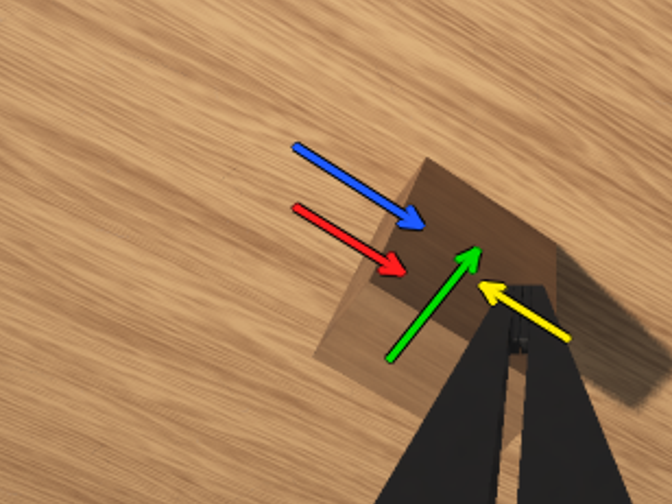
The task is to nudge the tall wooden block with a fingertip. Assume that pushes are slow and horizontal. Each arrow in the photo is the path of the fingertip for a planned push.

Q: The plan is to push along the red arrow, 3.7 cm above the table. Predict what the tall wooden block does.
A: It slides, and turns counterclockwise by about 10° (seen from above).
